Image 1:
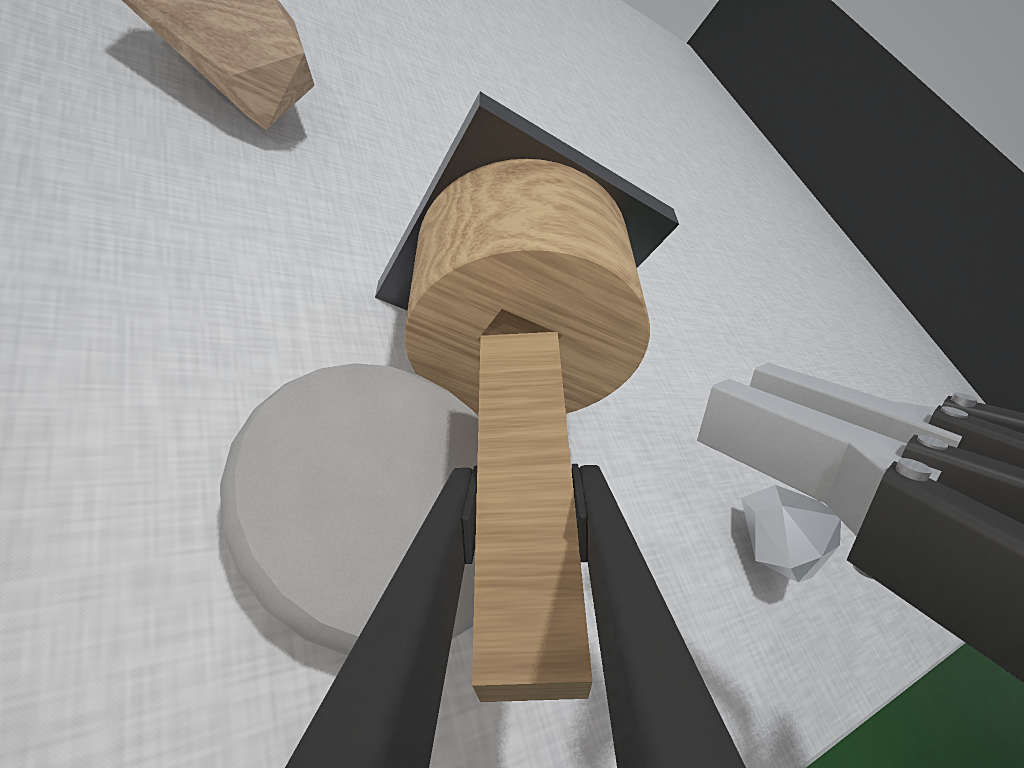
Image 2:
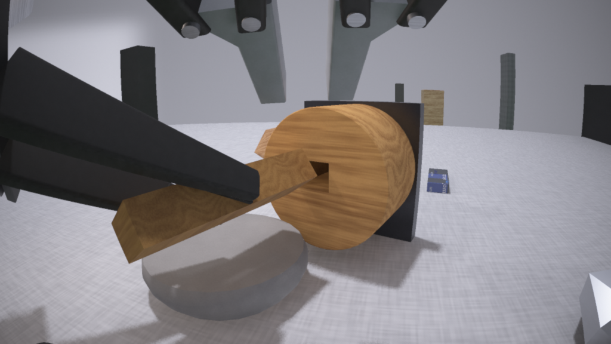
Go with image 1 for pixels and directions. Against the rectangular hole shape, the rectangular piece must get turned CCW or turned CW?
CW

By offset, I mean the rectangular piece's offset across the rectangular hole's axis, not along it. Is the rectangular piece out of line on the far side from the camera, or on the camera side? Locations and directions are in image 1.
On the camera side, 4.8 mm.
